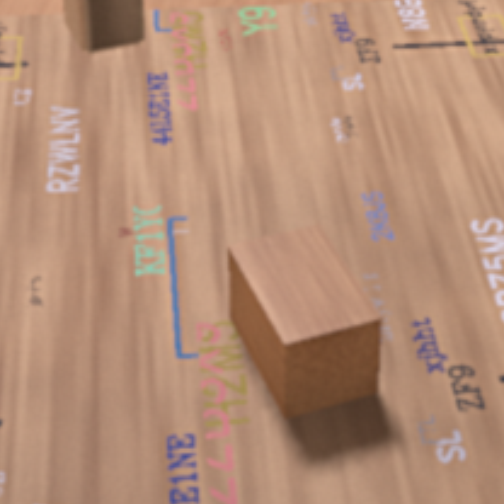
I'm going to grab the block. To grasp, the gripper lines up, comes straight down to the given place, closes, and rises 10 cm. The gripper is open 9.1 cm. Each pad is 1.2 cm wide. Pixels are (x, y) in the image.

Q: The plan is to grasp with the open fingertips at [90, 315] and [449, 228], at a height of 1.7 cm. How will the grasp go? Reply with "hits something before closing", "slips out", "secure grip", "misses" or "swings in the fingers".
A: secure grip
